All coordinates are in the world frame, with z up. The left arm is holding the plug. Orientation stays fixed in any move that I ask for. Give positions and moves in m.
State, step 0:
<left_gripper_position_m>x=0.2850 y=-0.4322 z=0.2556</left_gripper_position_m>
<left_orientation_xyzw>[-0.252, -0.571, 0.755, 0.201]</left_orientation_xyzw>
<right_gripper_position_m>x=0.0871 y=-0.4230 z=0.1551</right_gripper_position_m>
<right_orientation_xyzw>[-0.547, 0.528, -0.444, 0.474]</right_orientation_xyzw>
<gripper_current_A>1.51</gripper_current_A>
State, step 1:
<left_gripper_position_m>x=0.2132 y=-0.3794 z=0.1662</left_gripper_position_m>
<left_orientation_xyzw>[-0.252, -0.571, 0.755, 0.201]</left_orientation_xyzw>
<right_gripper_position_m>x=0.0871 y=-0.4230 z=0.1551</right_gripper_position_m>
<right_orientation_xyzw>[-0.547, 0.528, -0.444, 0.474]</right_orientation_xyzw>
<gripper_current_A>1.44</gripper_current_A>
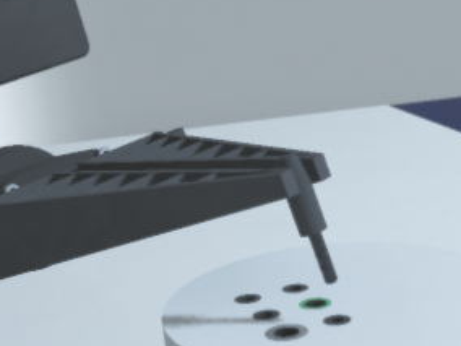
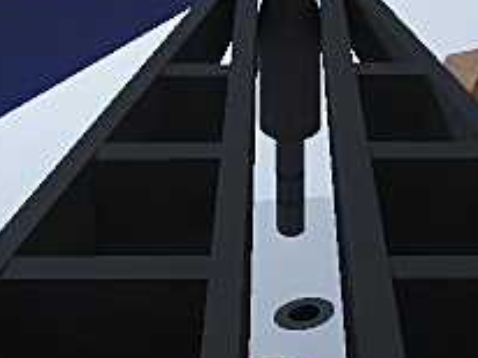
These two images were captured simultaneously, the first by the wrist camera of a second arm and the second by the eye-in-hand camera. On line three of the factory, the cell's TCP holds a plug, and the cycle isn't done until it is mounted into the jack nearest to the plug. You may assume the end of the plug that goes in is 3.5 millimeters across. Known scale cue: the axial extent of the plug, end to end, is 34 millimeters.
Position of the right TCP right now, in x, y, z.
x=0.0871 y=-0.4230 z=0.1551
